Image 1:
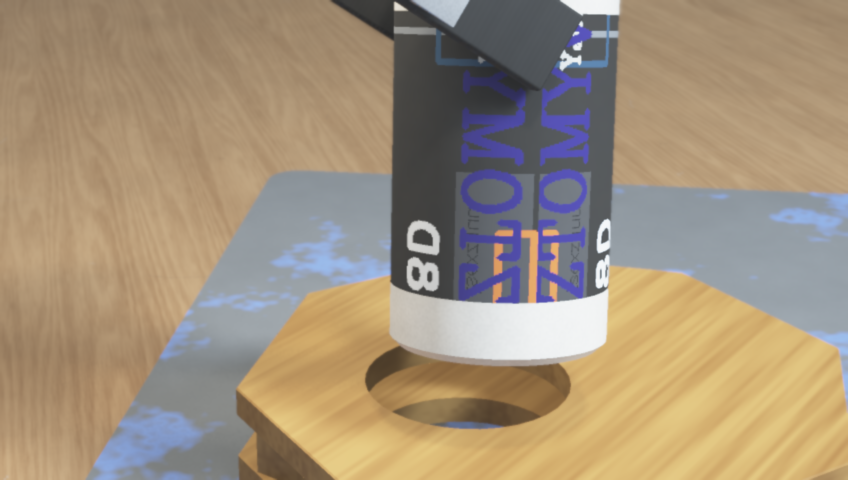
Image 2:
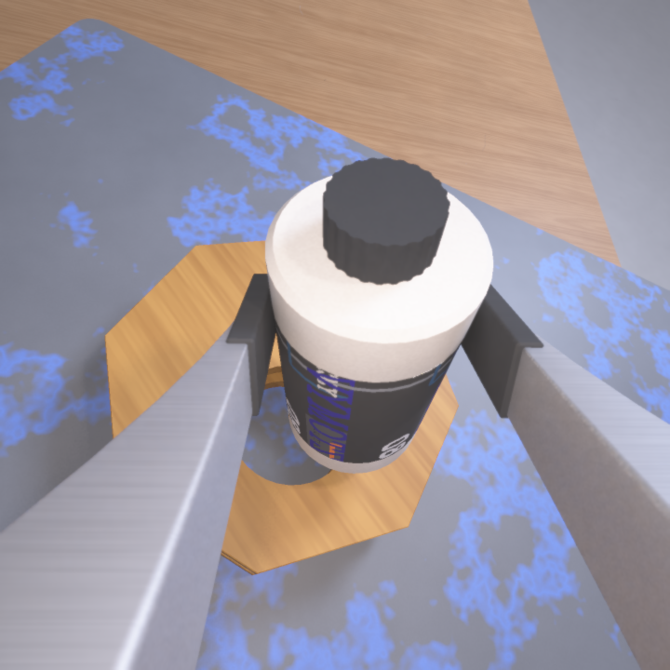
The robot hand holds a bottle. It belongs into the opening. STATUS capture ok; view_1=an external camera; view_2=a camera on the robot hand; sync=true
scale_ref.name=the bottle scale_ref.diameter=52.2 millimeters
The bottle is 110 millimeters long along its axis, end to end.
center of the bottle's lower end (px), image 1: (497, 341)
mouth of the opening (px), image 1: (467, 379)
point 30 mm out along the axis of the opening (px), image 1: (471, 273)
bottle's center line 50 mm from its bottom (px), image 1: (502, 135)
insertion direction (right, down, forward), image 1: [-0.02, 0.93, 0.36]
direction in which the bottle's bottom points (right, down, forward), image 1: [-0.02, 0.99, 0.15]
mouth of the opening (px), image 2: (292, 421)
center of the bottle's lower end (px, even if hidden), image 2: (353, 410)
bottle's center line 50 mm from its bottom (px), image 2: (362, 348)
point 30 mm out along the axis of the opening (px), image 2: (304, 397)
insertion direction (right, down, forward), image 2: [-0.23, 0.46, 0.86]
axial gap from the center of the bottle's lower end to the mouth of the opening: 21 mm
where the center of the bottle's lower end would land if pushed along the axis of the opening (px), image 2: (340, 425)
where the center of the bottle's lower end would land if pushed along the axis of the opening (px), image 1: (494, 417)
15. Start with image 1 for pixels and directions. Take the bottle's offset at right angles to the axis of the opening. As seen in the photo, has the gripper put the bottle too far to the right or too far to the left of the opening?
It has put it too far to the right.
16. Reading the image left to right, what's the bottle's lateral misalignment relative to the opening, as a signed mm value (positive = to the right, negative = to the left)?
+7 mm
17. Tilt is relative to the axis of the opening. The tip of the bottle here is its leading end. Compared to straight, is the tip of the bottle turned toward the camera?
Yes
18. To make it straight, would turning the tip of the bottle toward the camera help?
No
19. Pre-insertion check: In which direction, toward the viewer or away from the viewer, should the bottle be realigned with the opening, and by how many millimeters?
Away from the viewer, 20 mm
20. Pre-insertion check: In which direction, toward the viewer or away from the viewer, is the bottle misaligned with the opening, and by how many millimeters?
Toward the viewer, 20 mm
